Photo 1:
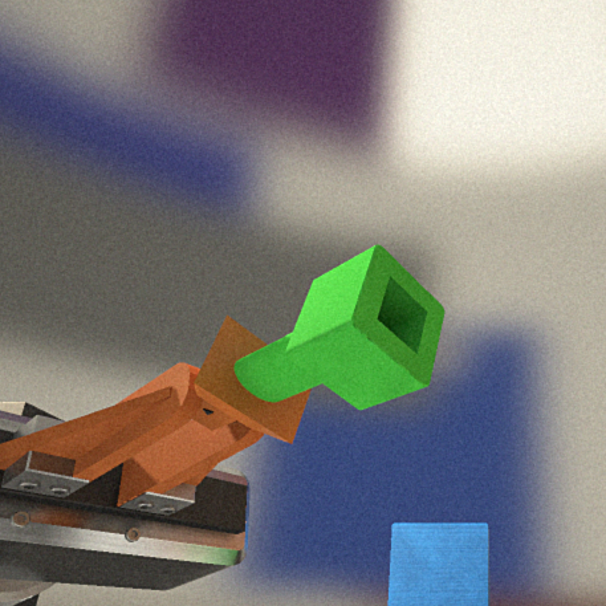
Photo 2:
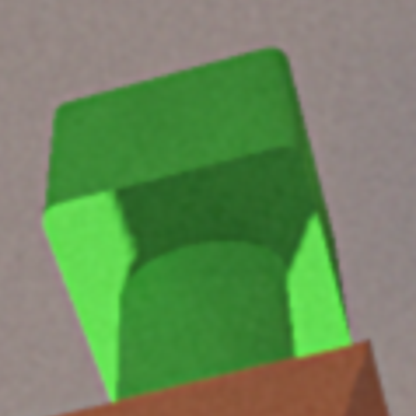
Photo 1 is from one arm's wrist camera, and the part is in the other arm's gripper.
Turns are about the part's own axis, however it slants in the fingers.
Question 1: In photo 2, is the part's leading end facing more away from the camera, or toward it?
Away
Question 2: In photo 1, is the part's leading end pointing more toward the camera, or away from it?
Toward
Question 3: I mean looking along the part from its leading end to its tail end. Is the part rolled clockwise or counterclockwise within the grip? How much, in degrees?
15° clockwise
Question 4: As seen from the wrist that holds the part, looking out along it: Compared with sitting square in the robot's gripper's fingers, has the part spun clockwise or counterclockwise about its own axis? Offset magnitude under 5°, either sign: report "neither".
Counterclockwise
